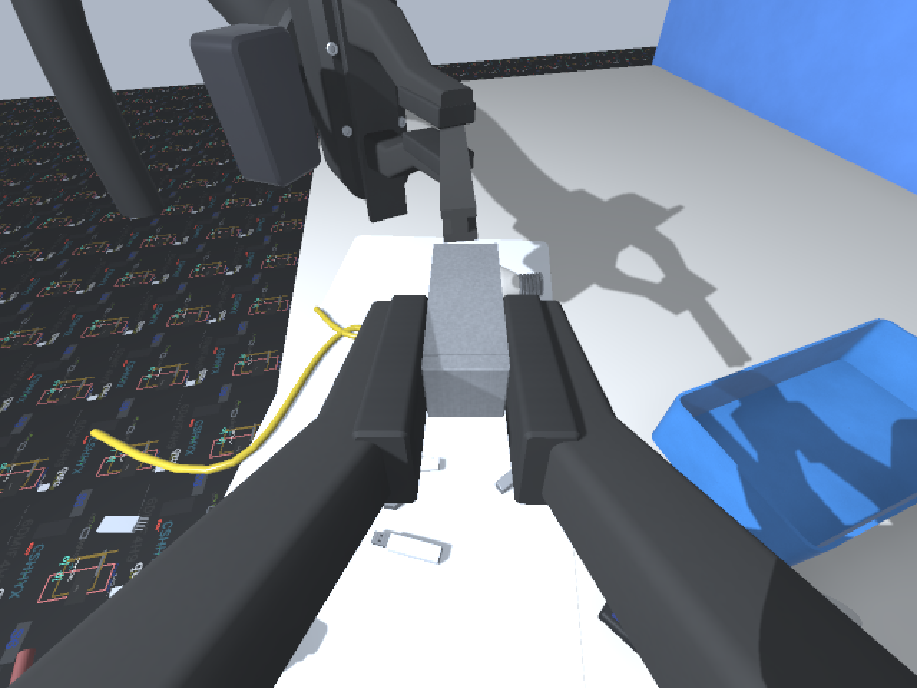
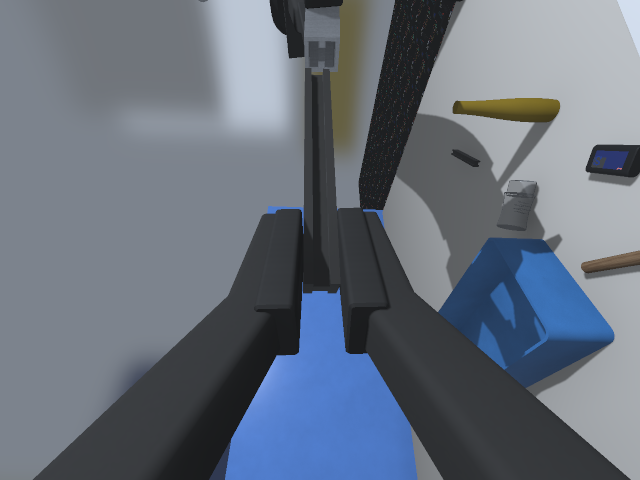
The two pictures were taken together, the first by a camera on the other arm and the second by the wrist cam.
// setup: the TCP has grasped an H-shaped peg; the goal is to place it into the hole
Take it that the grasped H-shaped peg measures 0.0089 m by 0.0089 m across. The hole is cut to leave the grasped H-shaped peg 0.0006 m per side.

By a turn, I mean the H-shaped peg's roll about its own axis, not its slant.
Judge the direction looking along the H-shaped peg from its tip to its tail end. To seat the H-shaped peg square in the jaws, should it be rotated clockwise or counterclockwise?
clockwise
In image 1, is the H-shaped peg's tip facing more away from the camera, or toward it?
toward
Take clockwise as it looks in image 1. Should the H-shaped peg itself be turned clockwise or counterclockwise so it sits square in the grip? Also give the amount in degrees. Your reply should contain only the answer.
clockwise, 4 deg
